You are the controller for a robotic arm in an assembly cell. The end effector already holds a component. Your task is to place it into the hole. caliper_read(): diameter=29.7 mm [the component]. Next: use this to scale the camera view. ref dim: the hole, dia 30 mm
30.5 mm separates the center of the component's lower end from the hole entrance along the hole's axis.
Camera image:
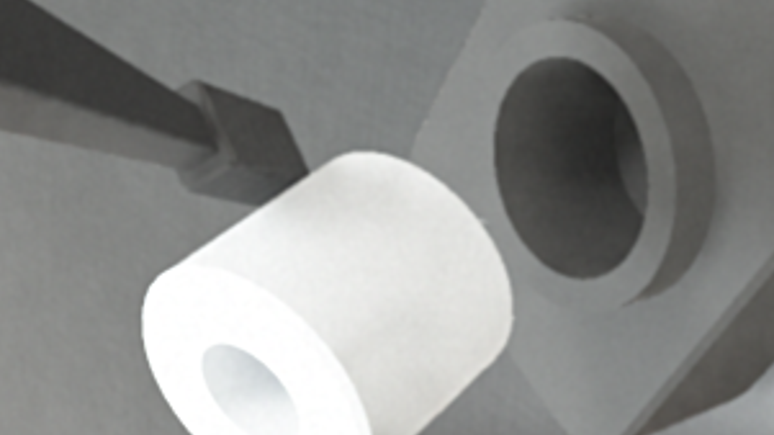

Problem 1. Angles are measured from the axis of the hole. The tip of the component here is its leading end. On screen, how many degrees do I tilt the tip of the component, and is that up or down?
19°, down
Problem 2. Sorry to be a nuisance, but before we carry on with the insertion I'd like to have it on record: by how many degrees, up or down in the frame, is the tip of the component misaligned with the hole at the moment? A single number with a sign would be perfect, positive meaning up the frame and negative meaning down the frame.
+19°
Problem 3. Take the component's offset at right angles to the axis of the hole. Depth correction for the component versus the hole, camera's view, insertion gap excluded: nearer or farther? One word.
farther
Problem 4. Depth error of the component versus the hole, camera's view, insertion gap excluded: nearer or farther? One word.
nearer
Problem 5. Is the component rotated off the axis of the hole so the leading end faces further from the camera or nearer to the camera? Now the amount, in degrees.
8° further
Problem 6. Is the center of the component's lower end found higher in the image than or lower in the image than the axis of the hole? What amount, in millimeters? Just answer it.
7 mm lower
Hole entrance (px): (566, 170)
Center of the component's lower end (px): (406, 267)
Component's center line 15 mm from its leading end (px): (324, 335)
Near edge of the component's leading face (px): (493, 244)
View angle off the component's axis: 51°
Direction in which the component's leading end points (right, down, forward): [0.46, -0.55, 0.70]
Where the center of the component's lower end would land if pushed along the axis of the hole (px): (589, 222)
